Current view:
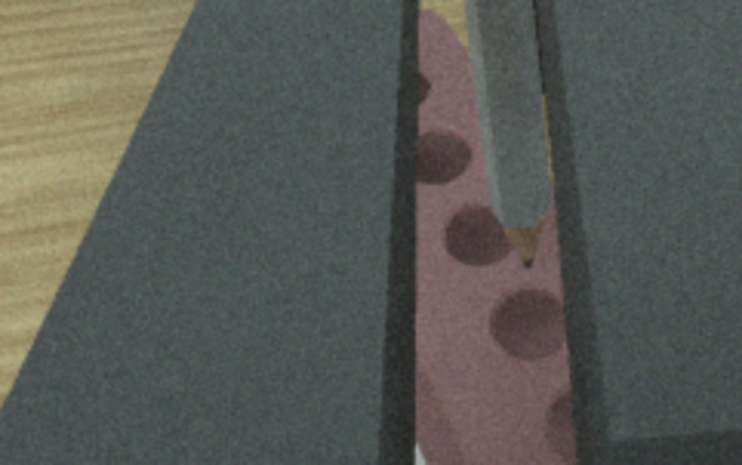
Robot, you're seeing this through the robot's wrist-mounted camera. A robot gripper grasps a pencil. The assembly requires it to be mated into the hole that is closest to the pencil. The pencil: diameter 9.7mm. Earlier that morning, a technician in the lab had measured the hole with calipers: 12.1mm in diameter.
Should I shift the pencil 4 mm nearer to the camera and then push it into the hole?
Not yet. Swing the pencil's tail end 4° to the right, pivoting on its leading end. Then make that move, and guide it straight in.
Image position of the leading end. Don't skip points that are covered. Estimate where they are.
(528, 267)
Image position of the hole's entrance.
(531, 320)
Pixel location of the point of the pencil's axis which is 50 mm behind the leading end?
(500, 25)
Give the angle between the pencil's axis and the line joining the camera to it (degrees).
38°
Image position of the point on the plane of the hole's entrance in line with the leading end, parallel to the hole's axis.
(529, 297)
